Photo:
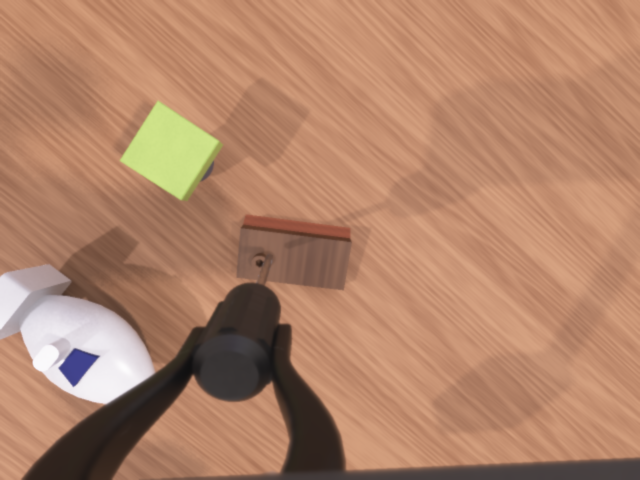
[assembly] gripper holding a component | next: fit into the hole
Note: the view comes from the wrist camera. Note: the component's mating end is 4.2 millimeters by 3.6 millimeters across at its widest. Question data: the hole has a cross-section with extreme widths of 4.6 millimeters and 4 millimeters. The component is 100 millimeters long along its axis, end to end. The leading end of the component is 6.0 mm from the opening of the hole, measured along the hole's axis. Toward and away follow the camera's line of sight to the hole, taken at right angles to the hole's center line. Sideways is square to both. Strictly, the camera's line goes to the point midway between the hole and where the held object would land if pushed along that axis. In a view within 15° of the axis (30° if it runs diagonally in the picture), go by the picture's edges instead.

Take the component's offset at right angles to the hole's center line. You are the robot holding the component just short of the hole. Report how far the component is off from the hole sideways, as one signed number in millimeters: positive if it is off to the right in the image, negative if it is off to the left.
+4 mm

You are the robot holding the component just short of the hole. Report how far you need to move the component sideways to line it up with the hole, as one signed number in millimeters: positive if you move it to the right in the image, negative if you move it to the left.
-4 mm

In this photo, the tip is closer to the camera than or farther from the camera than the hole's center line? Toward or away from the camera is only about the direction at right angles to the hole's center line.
closer

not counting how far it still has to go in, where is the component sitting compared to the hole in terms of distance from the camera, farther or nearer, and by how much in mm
nearer, 8 mm

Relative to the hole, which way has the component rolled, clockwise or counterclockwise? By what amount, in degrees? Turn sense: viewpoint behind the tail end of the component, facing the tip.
Unclear from this view: probably between 20° clockwise and 13° counterclockwise. I'd look again from closer, or from another side.
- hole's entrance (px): (259, 263)
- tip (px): (269, 257)
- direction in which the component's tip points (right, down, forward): [-0.03, -0.27, 0.96]
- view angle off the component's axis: 20°
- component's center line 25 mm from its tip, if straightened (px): (264, 273)
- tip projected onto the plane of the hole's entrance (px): (270, 253)
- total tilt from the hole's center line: 0°
